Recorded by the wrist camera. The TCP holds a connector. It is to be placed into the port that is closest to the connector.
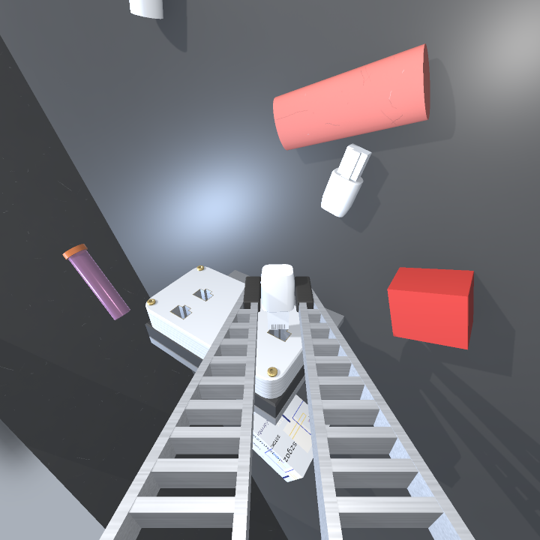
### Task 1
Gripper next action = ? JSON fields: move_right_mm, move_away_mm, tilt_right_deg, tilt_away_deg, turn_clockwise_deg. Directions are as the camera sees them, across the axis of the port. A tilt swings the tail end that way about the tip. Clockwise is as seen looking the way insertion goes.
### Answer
{"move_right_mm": 0.7, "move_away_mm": 0.7, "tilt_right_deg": 1, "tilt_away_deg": -3, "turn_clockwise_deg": 34}
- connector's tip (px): [278, 325]
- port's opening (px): [279, 333]
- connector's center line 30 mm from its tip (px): [277, 282]
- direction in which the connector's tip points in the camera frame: [0.02, 0.84, 0.55]
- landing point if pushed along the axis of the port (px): [278, 334]
